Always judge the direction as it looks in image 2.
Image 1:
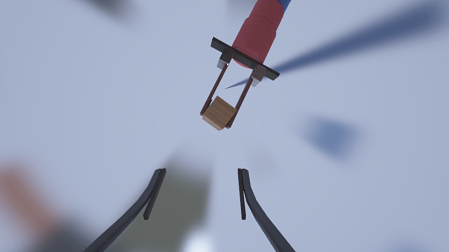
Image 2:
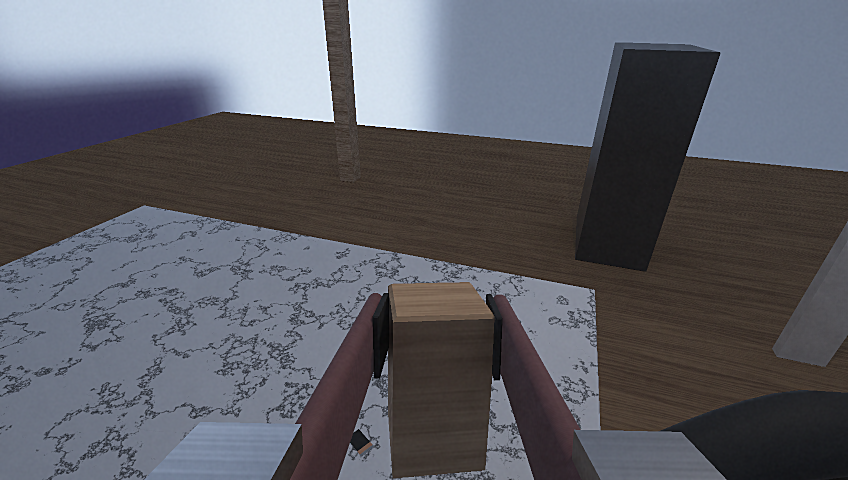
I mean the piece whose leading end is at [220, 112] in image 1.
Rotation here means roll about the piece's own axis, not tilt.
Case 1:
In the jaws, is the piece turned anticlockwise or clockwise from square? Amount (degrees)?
9 deg anticlockwise
